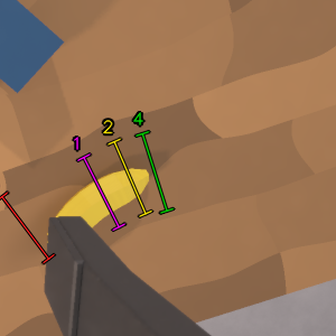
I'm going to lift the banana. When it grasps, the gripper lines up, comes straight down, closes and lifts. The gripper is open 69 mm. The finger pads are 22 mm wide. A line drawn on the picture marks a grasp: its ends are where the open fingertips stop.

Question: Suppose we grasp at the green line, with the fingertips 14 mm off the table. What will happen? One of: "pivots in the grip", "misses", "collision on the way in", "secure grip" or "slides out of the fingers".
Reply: slides out of the fingers
